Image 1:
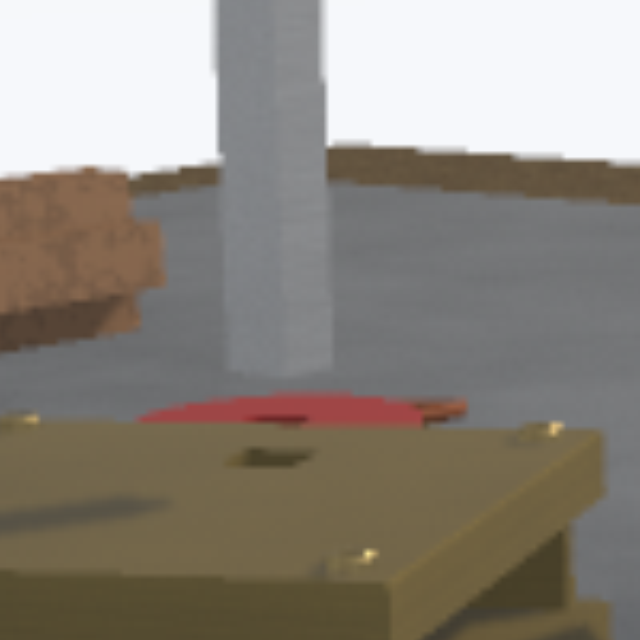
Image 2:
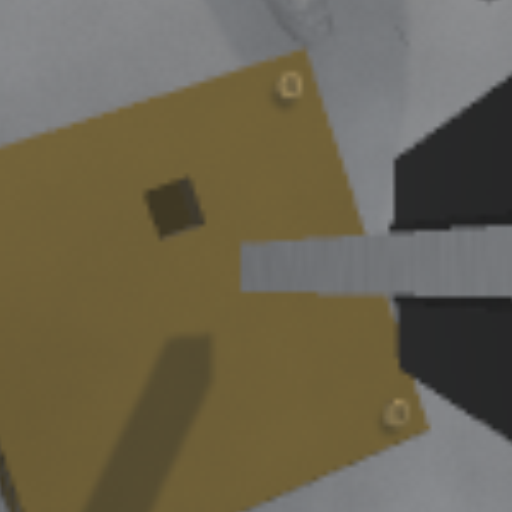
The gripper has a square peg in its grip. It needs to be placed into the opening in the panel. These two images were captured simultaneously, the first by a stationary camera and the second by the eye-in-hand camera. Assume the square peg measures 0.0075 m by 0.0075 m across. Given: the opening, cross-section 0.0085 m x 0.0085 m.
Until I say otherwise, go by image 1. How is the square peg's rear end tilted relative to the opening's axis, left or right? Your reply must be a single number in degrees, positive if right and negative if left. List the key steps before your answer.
Tip at (280,368)
30 mm back along its center line: (270,65)
If it were straight, that would be at (259,65)
The difference has a component of 10.8 px right
At about 10.3 px/mm, that's 10.8 / 10.3 = 1.0 mm
Its rear end leans asin(1.0 / 30) = 2° that way, so its tip points left
=> 2
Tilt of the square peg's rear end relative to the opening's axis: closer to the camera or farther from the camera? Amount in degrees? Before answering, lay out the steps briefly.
If it were straight, the square peg would be seen about 80° from end-on
It's seen about 79° from end-on
Its rear end leans 80 - 79 = 1° closer to the camera, so its tip points farther from the camera
=> 1° closer
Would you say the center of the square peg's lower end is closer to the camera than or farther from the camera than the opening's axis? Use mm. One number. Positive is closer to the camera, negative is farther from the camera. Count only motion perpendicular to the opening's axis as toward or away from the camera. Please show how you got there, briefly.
Image 1: tip at (280,368), opening at (269,458)
Image 2: tip at (261,267), opening at (174,208)
Let g be the gap along the axis, d the offset away from image 1's camera, and s the offset to the right in image 1
s ≈ 1.8 mm
In image 1 it looks 8.9 mm out along the axis: 0.98 g + 0.19 d = 8.9
In image 2 it looks 11.5 mm across the axis (down is positive): -0.85 d - 0.52 s = 11.5
Solving: g = 11.9 mm, d = -14.6 mm
=> 14.6
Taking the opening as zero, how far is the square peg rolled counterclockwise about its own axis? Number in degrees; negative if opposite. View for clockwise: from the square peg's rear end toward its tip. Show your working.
Across its tip, its midline runs from (252,364) to (309,372)
Matched to the opening, that would run from (245,366) to (315,370)
So it's rolled about 18° clockwise
=> -18
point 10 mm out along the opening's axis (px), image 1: (263,364)
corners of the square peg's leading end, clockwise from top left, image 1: (227,370), (275,358), (333,367), (286,378)
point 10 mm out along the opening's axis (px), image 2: (192,205)
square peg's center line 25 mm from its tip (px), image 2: (329,265)
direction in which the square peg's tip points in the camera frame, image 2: [-0.34, 0.02, 0.94]
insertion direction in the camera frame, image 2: [-0.30, 0.01, 0.95]
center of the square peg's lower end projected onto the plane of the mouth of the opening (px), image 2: (237,267)
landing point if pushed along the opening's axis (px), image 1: (289,485)
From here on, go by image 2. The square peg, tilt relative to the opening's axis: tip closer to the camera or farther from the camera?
closer
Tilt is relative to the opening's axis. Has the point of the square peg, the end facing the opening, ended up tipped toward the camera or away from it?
Toward the camera
